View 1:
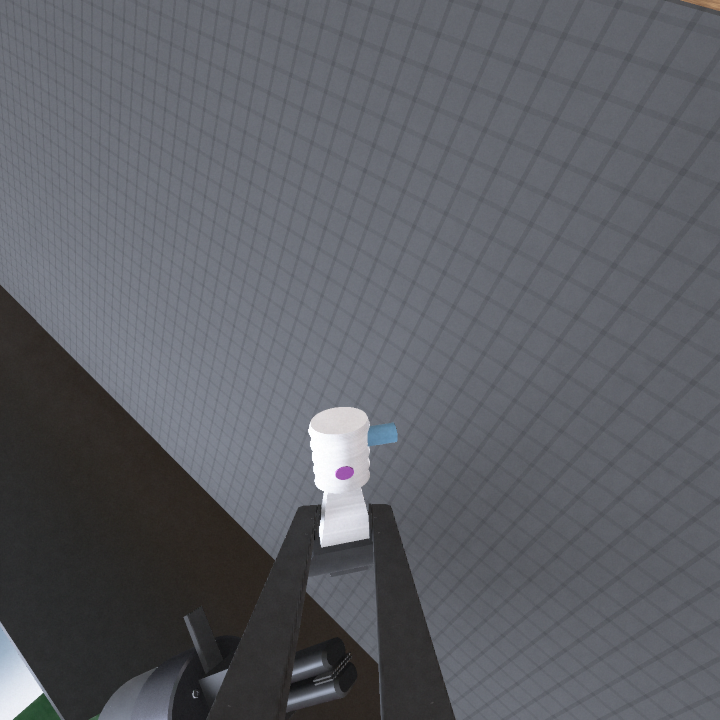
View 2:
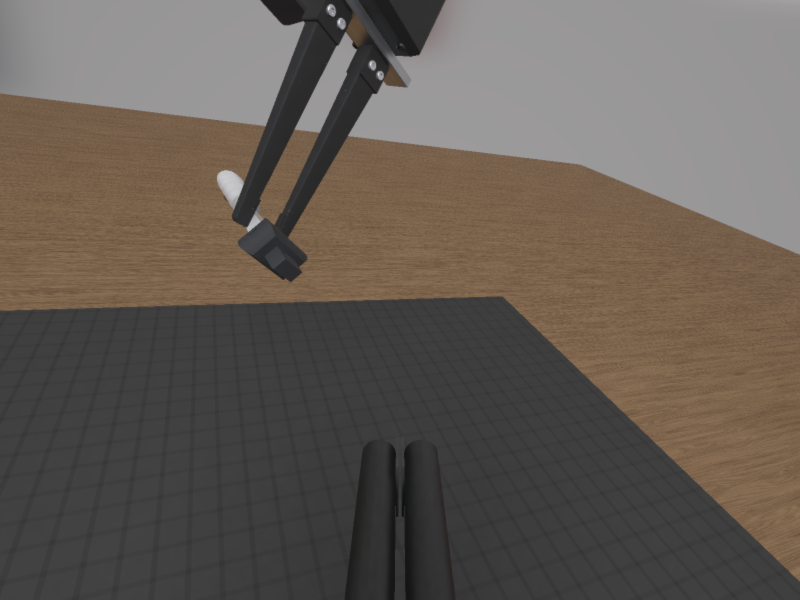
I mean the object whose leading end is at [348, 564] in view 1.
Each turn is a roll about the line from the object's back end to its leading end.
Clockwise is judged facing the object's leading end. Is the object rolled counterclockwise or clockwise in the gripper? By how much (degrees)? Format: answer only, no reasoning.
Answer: 10.9 degrees clockwise
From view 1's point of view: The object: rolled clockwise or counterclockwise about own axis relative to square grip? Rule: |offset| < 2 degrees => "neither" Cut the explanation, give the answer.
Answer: counterclockwise
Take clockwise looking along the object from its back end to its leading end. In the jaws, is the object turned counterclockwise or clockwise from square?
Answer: counterclockwise
